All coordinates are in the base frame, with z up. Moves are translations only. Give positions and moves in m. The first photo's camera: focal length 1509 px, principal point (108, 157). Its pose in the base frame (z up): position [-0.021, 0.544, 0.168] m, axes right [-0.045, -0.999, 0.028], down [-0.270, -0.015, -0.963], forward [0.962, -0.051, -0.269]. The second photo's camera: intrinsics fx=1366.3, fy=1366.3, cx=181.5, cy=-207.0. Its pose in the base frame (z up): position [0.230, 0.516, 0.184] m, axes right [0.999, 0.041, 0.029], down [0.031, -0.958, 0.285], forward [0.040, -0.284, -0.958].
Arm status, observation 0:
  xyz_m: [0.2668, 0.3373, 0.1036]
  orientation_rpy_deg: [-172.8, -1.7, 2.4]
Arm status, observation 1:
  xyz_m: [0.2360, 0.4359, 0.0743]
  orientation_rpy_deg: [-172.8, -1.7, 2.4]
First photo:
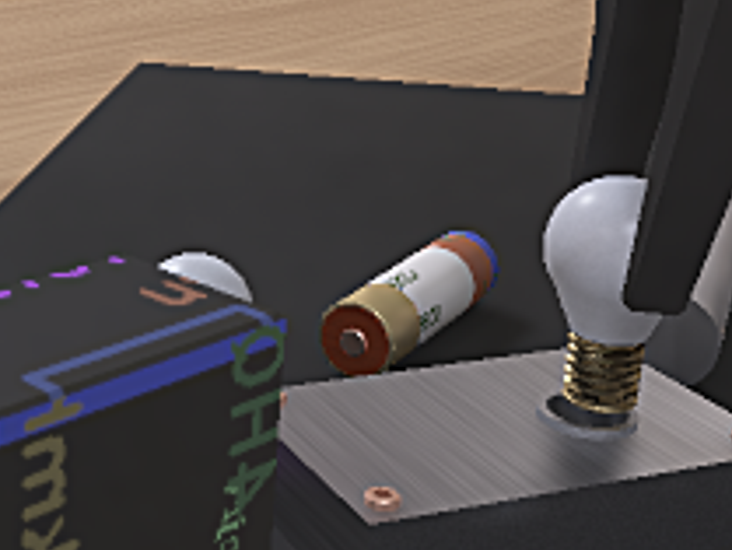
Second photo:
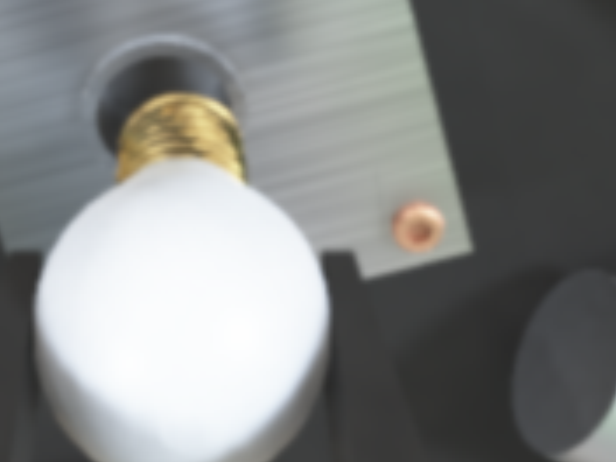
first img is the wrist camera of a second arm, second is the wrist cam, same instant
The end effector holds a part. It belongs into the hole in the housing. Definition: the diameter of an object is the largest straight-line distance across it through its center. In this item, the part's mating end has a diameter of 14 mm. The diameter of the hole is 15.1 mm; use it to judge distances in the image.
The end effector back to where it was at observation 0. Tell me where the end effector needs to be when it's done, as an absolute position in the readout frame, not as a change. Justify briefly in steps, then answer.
Now at [0.2360, 0.4359, 0.0743]
Move by [0.0308, -0.0986, 0.0293]
x: 0.2360 + 0.0308 = 0.2668
y: 0.4359 - 0.0986 = 0.3373
z: 0.0743 + 0.0293 = 0.1036
Answer: [0.2668, 0.3373, 0.1036]

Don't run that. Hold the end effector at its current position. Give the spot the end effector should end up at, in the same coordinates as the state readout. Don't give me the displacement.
[0.2360, 0.4359, 0.0743]

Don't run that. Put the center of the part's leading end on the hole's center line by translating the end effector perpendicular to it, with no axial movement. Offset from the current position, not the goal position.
[-0.0021, 0.0028, 0.0000]
